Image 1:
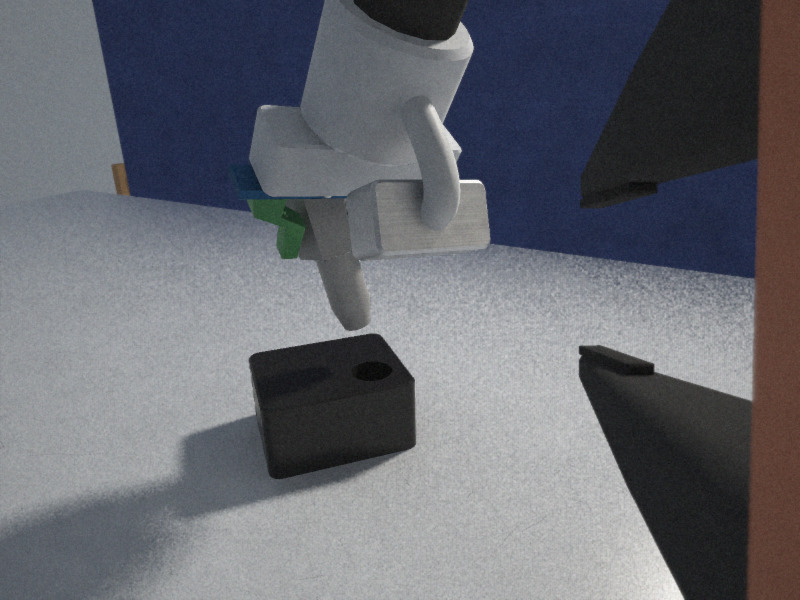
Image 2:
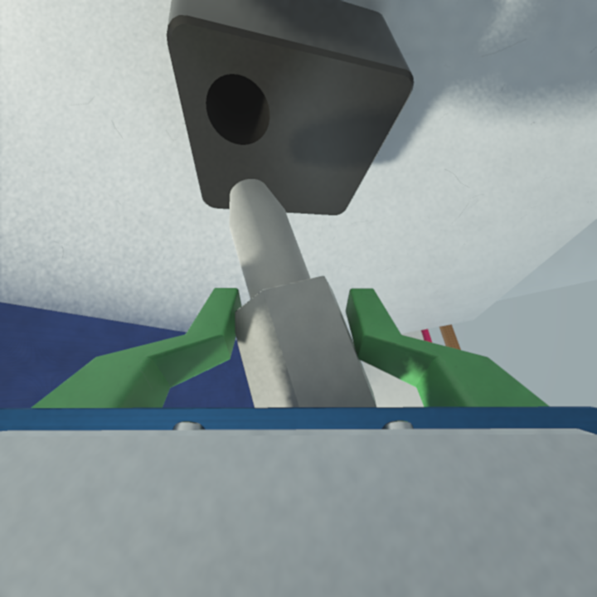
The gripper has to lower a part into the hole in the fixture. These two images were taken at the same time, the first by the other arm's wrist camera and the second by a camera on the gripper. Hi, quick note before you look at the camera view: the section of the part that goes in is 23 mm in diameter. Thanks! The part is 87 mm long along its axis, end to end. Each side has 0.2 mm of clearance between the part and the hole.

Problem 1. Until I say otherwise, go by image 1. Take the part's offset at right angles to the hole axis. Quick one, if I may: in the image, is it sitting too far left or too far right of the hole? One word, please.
left
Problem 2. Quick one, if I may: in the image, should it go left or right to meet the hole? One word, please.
right
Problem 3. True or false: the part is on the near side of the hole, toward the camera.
False
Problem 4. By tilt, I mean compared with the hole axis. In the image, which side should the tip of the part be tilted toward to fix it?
Left
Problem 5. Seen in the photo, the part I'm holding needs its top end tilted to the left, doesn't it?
No
